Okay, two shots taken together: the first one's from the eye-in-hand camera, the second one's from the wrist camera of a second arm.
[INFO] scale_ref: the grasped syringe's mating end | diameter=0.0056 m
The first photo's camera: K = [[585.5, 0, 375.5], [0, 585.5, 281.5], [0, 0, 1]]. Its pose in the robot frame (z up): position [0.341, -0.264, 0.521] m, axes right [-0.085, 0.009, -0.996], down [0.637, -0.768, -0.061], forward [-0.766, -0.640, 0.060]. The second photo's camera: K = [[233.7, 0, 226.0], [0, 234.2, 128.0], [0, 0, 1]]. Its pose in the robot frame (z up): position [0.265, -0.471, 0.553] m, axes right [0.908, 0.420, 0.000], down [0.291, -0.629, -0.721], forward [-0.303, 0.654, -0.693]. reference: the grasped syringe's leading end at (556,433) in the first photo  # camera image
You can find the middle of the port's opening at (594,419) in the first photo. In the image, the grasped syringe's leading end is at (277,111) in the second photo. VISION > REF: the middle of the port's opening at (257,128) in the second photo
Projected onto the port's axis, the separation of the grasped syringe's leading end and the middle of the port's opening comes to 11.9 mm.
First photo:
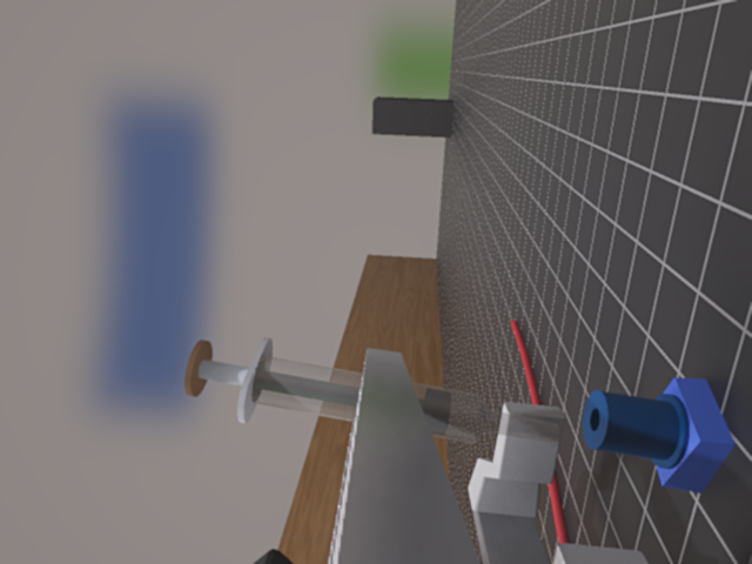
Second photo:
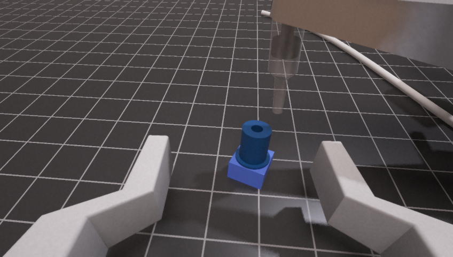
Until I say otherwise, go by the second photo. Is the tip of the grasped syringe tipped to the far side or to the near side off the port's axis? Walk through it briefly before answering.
Tip at (277,111)
30 mm back along its center line: (285,46)
If it were straight, that would be at (291,46)
The difference has a component of 0.7 px to the near side
At about 0.78 px/mm, that's 0.7 / 0.78 = 0.9 mm
Its rear end leans asin(0.9 / 30) = 2° that way, so its tip points to the far side
Final answer: far side

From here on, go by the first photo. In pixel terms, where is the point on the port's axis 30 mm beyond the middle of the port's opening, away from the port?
(480,401)

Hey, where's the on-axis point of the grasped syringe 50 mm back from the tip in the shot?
(356,397)

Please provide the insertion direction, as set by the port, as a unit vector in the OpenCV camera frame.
[0.99, 0.16, 0.02]

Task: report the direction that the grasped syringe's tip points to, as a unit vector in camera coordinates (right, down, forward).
[0.98, 0.17, -0.06]

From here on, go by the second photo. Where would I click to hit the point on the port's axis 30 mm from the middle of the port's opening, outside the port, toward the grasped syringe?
(266,72)

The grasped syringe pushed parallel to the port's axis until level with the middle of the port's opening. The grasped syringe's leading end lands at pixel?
(272,131)

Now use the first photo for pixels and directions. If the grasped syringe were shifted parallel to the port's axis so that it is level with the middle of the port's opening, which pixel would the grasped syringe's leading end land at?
(603,441)
